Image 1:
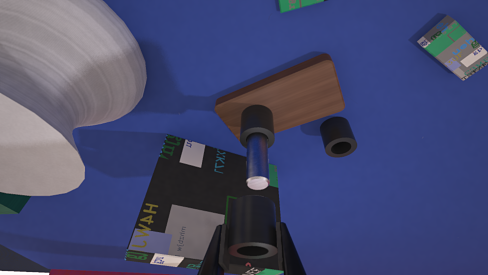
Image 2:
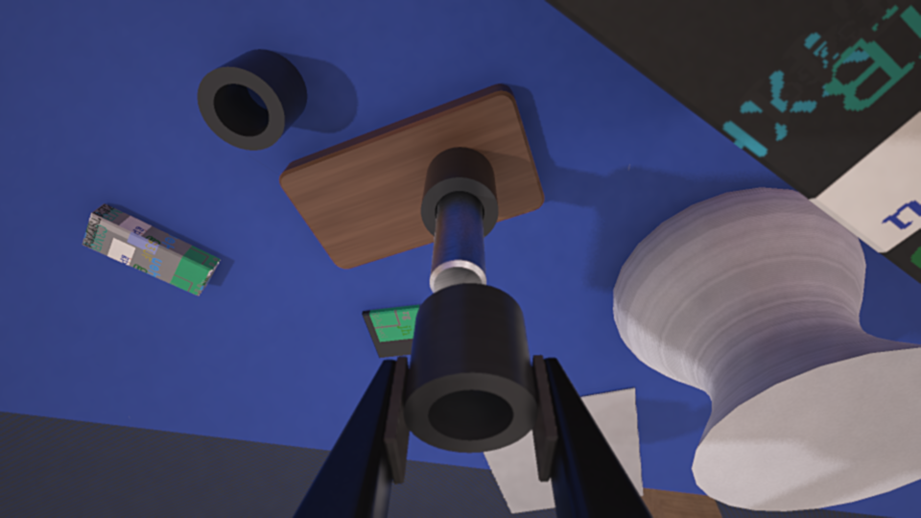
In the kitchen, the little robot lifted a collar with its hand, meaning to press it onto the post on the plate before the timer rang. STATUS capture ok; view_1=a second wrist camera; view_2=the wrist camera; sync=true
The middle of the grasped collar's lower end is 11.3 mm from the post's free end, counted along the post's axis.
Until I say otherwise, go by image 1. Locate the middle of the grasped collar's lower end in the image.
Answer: (252, 205)
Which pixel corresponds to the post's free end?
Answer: (257, 184)
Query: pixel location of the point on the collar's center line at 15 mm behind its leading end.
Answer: (252, 238)
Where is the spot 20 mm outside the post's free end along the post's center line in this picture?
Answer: (258, 223)
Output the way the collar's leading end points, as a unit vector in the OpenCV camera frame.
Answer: [0.01, -0.74, 0.68]
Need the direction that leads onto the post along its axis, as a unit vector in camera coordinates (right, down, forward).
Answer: [0.01, -0.74, 0.68]
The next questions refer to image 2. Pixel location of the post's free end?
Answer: (458, 285)
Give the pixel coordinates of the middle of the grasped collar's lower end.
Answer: (469, 323)
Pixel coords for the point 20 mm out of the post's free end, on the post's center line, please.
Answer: (456, 358)
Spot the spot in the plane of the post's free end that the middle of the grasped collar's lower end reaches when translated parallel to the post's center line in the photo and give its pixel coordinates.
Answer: (469, 285)
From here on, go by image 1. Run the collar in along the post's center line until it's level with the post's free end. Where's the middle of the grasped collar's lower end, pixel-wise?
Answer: (253, 184)
